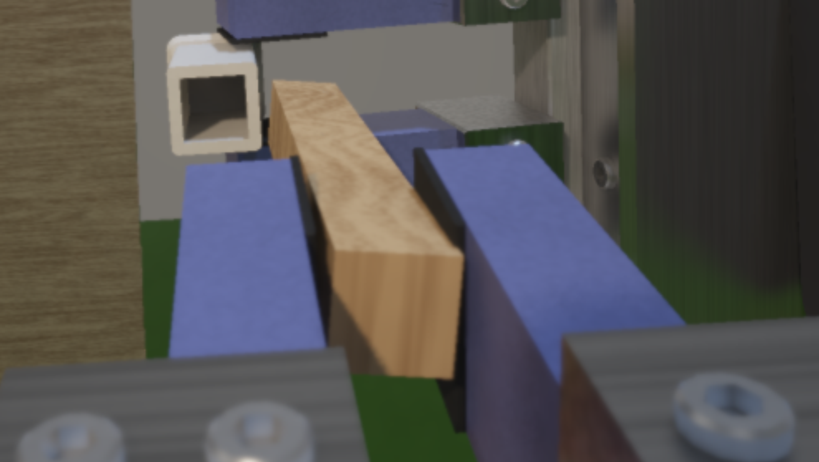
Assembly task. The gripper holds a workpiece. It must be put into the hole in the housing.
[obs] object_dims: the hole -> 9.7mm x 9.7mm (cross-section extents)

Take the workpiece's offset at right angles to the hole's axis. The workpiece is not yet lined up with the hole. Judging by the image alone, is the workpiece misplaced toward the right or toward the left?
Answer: Toward the right
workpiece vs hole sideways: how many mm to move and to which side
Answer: 12.7 mm, left
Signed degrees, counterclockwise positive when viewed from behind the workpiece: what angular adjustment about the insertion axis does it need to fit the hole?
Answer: +7
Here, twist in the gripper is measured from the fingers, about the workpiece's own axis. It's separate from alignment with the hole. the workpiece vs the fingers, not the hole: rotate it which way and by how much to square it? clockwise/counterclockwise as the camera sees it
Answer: counterclockwise, 7°
